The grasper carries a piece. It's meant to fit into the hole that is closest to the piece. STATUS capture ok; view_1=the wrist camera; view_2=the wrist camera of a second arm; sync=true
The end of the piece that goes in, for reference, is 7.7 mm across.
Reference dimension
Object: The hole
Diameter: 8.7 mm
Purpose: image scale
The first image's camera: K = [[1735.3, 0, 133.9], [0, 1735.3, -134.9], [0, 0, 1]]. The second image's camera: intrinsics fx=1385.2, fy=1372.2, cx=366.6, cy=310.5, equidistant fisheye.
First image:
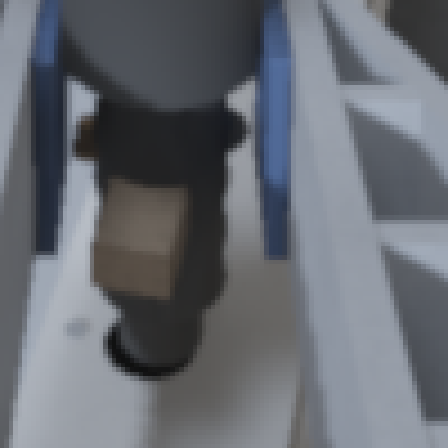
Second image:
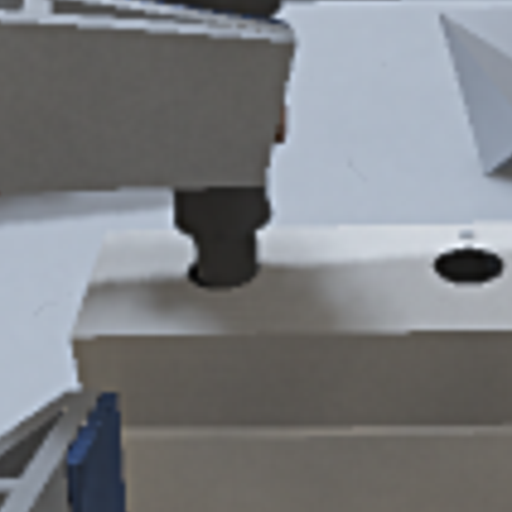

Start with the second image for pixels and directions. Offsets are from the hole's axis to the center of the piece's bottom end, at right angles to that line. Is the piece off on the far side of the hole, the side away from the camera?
No
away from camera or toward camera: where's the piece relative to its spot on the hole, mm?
toward camera, 1.0 mm
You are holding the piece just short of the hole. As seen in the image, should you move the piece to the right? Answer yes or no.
No
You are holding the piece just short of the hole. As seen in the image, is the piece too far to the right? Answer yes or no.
Yes
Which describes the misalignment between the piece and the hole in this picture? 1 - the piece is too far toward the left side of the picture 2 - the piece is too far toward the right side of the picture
2
